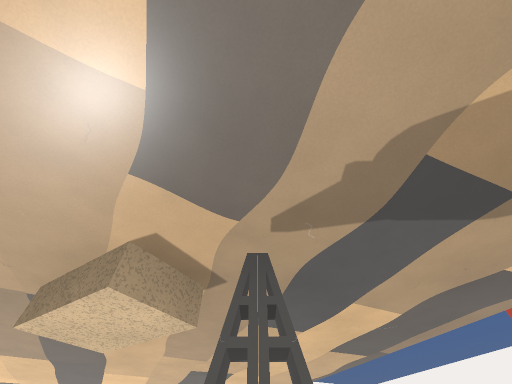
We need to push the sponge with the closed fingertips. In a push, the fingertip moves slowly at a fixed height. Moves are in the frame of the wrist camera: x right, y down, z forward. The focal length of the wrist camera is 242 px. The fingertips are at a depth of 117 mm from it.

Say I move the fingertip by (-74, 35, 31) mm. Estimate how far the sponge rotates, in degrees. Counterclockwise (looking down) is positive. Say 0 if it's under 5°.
0

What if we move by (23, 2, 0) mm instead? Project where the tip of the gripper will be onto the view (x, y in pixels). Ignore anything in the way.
(305, 263)
